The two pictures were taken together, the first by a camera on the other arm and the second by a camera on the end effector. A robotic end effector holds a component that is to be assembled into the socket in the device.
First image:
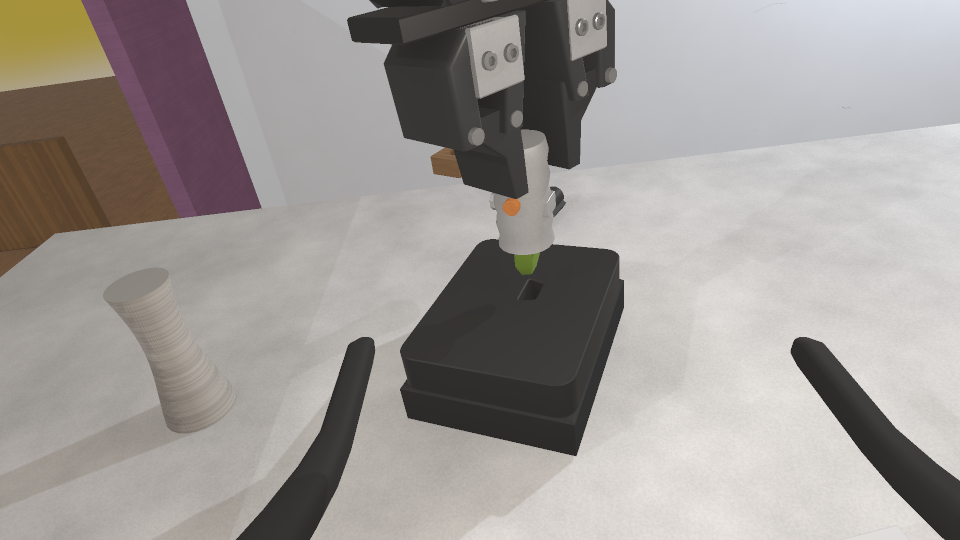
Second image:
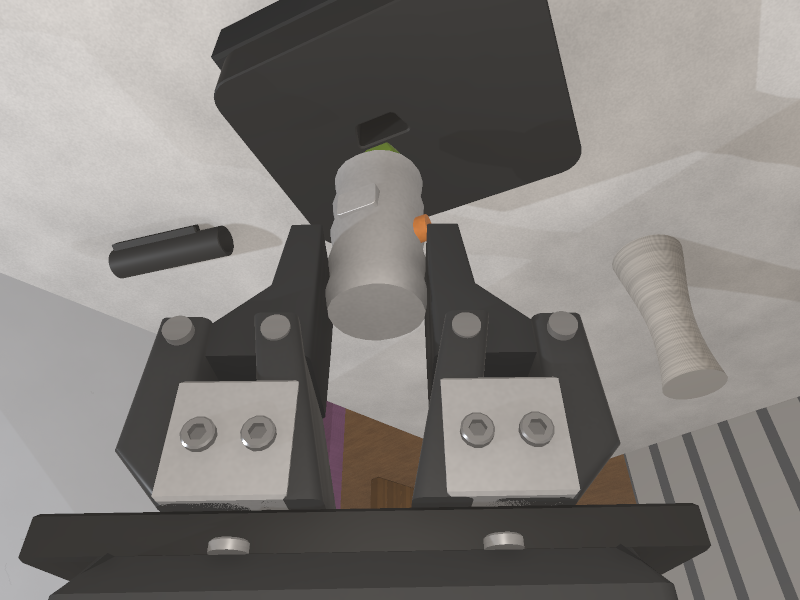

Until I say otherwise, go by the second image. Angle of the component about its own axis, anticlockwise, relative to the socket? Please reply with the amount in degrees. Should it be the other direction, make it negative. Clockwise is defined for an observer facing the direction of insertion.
0.0
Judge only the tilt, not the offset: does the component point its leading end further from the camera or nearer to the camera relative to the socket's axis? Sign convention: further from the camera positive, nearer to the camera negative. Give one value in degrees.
-0.1
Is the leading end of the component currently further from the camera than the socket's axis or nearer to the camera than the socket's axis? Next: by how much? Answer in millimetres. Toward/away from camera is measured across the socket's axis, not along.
0.2 mm nearer
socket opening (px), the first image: (531, 289)
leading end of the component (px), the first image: (529, 269)
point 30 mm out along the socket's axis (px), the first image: (524, 218)
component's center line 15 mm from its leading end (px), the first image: (526, 233)
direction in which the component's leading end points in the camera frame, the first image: [0.13, 0.84, 0.53]
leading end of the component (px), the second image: (379, 151)
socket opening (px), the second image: (379, 129)
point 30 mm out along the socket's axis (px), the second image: (378, 211)
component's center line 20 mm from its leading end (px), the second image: (378, 208)
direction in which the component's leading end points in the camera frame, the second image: [-0.02, -0.79, 0.61]
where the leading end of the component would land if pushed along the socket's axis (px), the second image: (379, 128)
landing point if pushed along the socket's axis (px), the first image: (531, 290)
